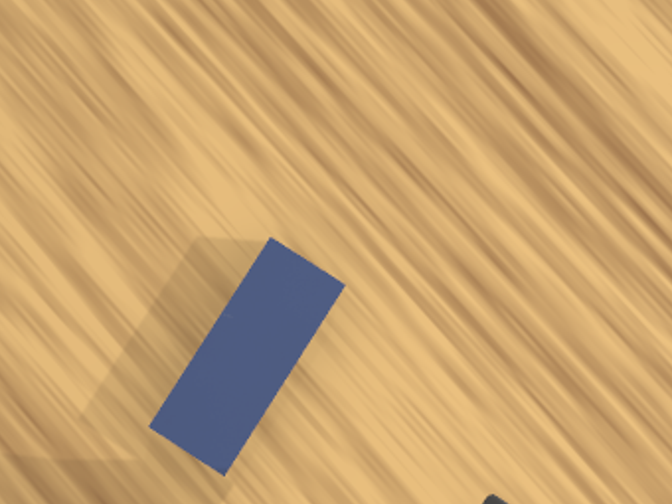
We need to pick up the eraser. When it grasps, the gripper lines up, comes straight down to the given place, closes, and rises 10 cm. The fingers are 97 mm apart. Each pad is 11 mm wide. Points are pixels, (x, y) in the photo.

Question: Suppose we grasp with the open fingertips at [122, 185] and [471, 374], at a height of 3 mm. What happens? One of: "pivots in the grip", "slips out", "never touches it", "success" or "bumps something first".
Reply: success
